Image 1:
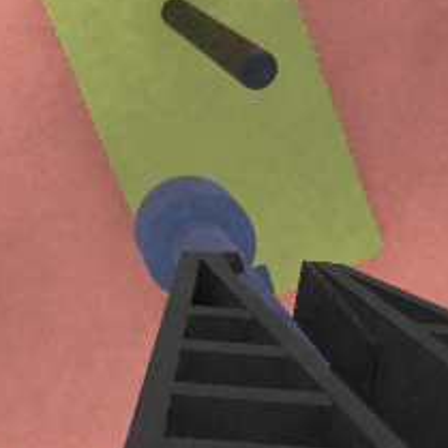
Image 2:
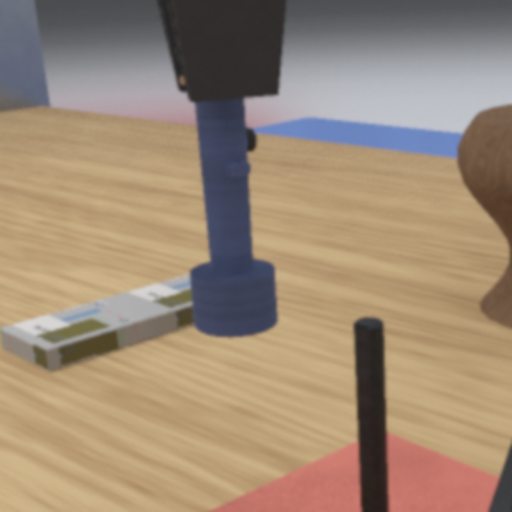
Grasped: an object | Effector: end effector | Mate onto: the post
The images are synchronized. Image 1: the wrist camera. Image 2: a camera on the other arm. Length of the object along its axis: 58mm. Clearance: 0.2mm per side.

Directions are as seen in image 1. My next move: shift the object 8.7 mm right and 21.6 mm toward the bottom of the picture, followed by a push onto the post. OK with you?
No. That move goes the wrong way. Move the object 8.7 mm right and 21.6 mm toward the top of the picture. Then push it straight on.
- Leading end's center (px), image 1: (186, 226)
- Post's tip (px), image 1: (258, 70)
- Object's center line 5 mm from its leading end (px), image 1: (193, 236)
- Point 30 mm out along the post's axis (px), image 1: (322, 115)
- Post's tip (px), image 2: (368, 321)
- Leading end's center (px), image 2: (236, 323)
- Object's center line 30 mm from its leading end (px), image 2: (223, 151)
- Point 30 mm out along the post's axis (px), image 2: (362, 148)
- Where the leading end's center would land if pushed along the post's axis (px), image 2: (236, 325)
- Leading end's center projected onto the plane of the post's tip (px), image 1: (186, 226)
